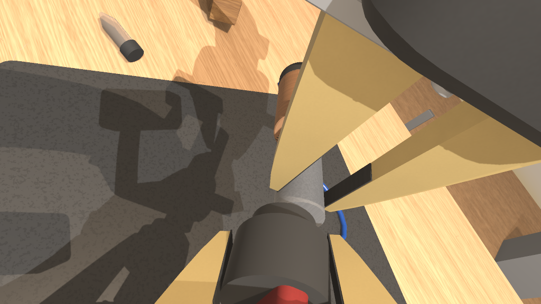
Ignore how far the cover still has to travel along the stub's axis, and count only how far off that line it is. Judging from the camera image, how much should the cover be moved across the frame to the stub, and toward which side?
6.4 mm toward the right

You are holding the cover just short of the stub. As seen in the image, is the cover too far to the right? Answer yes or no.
No

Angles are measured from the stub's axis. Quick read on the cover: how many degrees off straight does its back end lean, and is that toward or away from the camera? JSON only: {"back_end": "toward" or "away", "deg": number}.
{"back_end": "toward", "deg": 8}

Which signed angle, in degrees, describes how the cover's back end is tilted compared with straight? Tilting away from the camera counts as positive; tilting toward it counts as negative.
-8°

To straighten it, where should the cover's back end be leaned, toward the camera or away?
It should be leaned away from the camera.

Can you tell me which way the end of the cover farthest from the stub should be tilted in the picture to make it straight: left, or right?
Right
